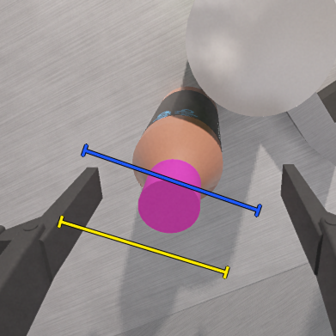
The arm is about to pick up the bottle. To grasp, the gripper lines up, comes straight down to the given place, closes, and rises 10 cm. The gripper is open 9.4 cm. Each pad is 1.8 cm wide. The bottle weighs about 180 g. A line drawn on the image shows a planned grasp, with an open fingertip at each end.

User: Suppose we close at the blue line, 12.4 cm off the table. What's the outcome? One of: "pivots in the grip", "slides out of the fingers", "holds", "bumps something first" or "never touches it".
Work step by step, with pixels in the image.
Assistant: Open fingertips: [84, 150] and [258, 210]
Way in: clear.
The fingers overlap it by 2.2 cm from their tips.
Width at the pads: 2.7 cm
Once gripped, the pads press on it head-on.
Weight: about 180 g
Center of mass: [183, 140], 0.1 cm horizontally from the middle of where it's gripped
The pads can hold that.
Answer: holds
